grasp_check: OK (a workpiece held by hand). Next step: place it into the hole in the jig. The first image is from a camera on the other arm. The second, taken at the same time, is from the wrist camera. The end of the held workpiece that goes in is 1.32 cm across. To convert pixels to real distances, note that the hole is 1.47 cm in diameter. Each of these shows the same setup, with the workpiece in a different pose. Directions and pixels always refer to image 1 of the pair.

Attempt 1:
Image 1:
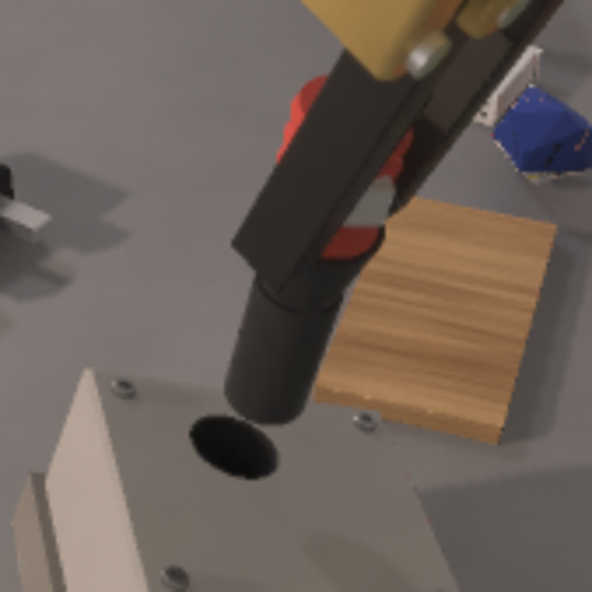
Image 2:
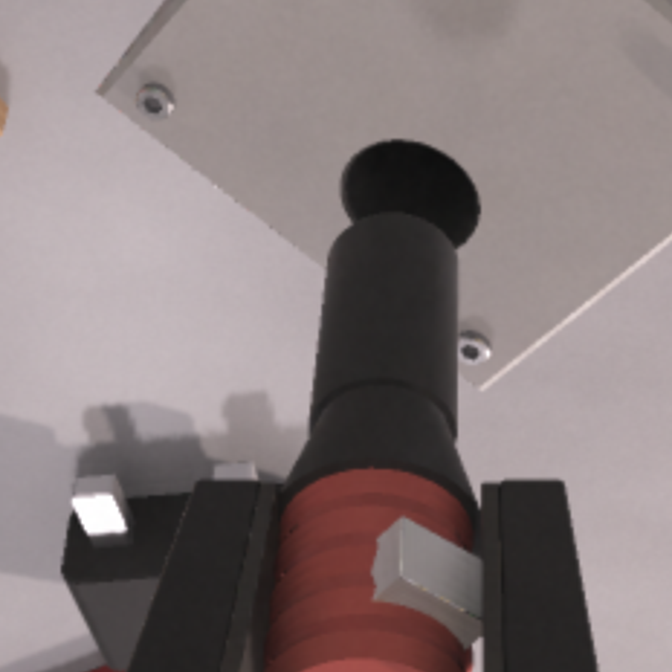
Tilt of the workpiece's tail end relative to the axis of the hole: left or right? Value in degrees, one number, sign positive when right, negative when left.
-5

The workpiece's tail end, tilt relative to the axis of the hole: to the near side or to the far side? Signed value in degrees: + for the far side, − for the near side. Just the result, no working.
-11

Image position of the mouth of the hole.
[234, 446]

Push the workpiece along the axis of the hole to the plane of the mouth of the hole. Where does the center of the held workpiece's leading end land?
[236, 455]

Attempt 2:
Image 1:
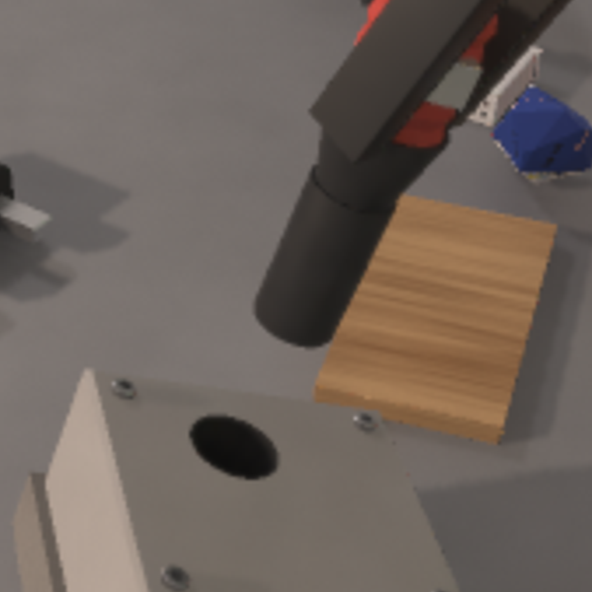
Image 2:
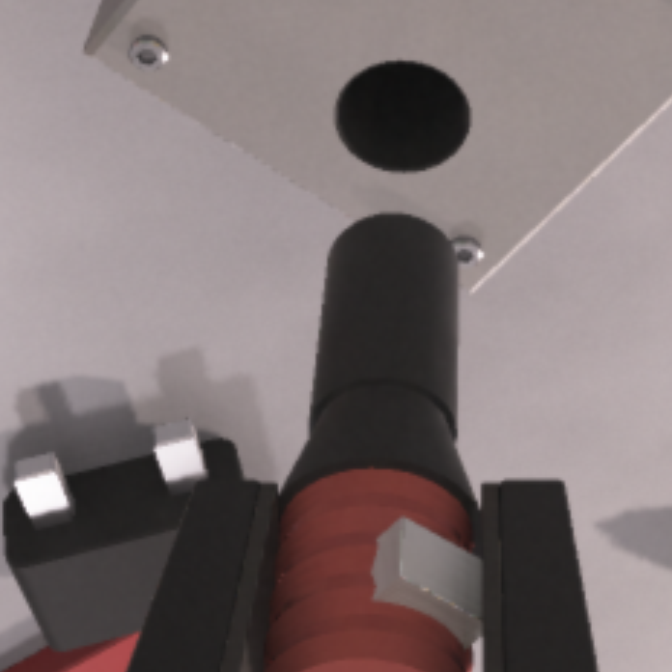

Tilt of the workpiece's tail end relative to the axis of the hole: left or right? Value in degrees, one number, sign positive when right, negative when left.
0

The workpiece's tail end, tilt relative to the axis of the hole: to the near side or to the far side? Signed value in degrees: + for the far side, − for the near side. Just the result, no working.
0

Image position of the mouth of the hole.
[234, 446]

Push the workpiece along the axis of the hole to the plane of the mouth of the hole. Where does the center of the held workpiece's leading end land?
[234, 446]

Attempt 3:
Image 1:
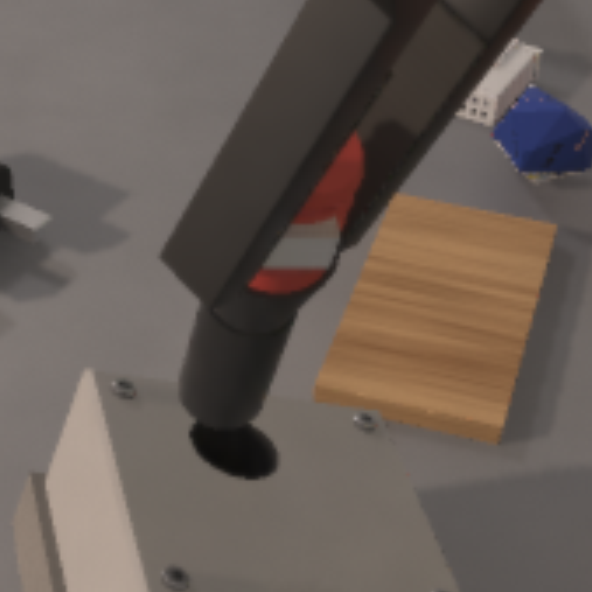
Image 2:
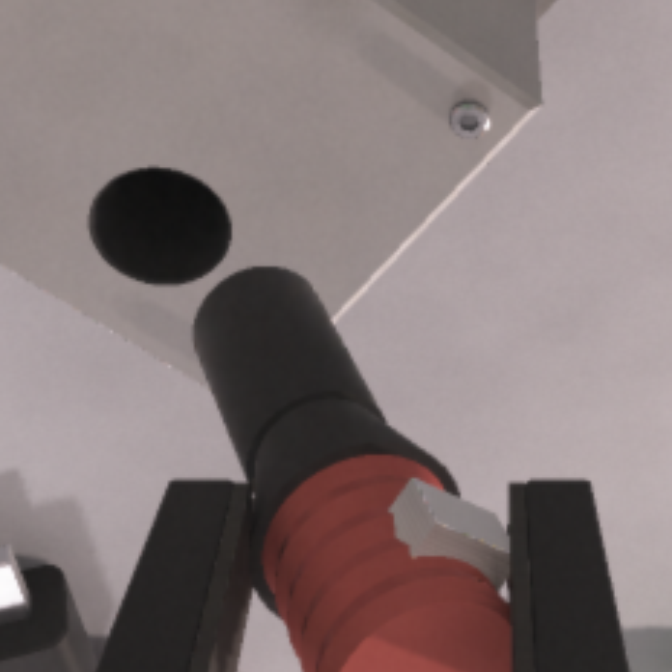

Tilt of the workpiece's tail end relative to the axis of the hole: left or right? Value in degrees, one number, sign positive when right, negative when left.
-3

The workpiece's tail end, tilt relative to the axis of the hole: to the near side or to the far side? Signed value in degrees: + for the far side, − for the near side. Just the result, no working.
-21

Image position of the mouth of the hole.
[234, 446]

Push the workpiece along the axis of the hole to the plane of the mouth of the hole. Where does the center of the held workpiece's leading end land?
[187, 469]
